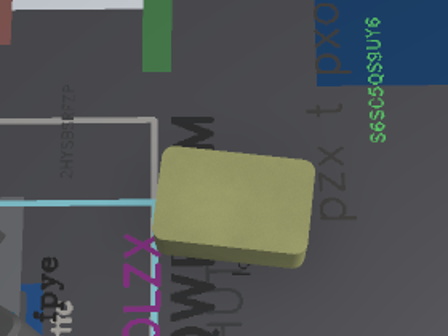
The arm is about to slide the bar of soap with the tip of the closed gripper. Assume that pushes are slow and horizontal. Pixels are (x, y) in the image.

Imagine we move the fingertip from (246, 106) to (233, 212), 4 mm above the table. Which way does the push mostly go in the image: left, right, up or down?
down

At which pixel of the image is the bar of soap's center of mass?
(234, 207)

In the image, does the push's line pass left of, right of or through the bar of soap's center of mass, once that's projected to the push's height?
Through it

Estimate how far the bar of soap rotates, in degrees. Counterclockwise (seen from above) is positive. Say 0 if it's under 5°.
0
